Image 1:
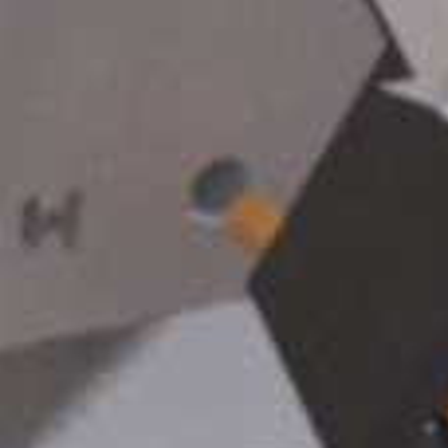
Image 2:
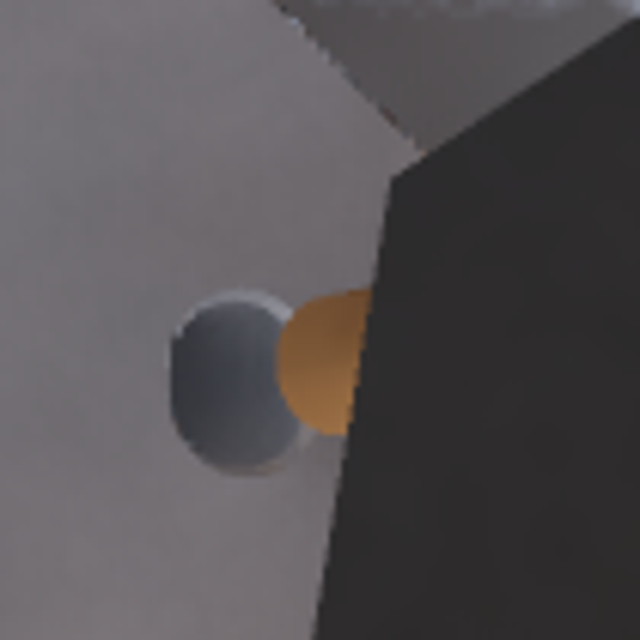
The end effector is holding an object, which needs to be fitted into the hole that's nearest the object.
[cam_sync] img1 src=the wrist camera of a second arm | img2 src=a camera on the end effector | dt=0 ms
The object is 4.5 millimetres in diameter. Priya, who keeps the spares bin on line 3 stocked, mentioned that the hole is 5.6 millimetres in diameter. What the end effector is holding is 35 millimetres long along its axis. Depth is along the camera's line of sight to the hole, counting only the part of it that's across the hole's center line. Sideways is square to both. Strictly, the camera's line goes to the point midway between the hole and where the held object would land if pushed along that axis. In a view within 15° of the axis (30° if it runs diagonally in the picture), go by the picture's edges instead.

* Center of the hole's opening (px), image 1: (221, 191)
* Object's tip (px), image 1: (249, 215)
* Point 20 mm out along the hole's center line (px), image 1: (342, 292)
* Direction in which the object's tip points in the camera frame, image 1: [-0.37, -0.40, 0.84]
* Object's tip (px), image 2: (334, 365)
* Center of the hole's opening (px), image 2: (245, 382)
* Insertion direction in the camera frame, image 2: [-0.66, 0.18, 0.73]
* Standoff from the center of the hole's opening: 4.9 mm
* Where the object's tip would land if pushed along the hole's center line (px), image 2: (246, 381)
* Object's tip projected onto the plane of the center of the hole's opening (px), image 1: (221, 191)
